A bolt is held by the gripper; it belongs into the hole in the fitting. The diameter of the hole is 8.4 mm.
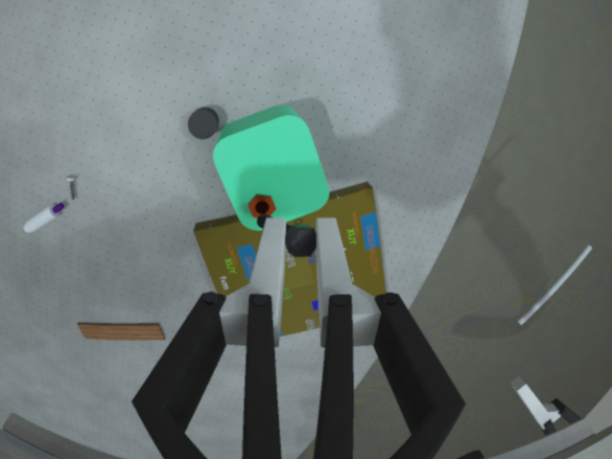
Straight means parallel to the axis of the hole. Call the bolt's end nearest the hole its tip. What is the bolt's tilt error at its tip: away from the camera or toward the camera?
The tip is off by 12.6° away from the camera.

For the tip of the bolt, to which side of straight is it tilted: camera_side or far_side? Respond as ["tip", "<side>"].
["tip", "far_side"]

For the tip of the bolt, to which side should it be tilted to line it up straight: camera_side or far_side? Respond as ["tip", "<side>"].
["tip", "camera_side"]

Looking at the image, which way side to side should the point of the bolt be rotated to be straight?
Right

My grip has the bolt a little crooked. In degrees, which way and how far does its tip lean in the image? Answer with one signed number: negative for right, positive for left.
19.4°

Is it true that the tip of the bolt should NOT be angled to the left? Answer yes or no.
yes
